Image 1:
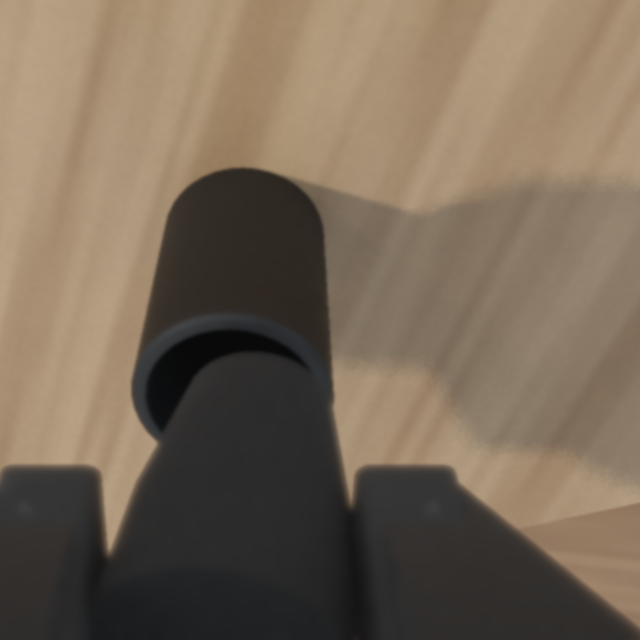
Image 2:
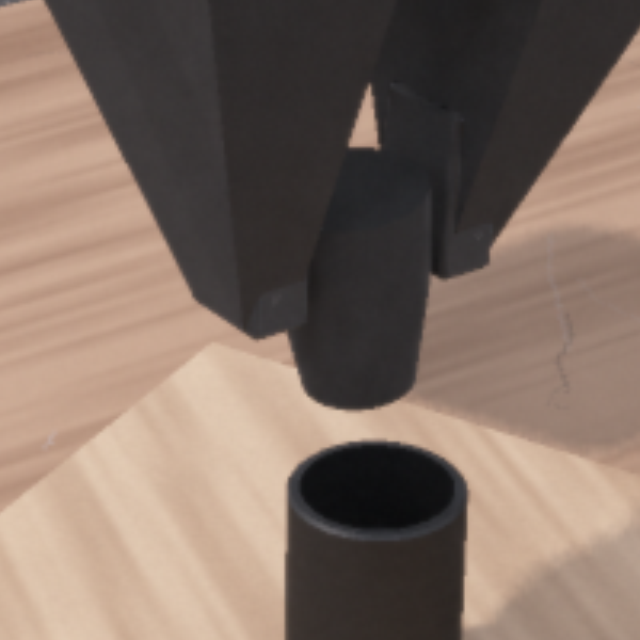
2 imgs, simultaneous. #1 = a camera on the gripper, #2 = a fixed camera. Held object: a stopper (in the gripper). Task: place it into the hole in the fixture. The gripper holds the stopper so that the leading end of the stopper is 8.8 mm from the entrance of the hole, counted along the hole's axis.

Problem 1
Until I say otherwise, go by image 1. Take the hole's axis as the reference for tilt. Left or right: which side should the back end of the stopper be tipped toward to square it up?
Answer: Right
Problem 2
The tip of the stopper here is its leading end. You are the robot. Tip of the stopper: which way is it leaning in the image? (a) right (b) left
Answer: a
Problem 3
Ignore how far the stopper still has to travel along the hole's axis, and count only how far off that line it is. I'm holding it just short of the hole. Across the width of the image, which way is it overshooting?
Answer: To the right.
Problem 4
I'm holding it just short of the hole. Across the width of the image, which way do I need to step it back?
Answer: To the left.
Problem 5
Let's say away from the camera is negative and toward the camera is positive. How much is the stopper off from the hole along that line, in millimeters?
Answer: +6.5 mm
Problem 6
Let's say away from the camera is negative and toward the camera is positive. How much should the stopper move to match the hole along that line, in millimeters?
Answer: -6.5 mm
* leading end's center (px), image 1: (259, 411)
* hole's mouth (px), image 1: (231, 399)
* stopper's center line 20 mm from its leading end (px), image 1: (222, 629)
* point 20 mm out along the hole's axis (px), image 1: (217, 582)
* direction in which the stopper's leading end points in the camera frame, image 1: [0.15, -0.49, 0.86]
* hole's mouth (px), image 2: (376, 486)
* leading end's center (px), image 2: (358, 378)
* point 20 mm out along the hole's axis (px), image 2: (380, 316)
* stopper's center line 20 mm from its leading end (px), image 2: (347, 209)
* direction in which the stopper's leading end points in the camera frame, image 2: [0.12, 0.82, 0.56]
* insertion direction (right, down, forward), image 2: [0.04, 0.85, 0.53]
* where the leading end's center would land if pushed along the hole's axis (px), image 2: (357, 451)
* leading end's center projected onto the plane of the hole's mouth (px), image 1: (262, 343)
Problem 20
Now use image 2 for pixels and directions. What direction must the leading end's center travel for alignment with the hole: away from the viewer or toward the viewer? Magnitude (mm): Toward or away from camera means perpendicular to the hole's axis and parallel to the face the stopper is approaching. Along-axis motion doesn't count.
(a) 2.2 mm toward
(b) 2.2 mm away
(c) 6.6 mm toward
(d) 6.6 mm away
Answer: c
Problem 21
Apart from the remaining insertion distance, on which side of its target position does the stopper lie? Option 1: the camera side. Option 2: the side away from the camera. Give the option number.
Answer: 2
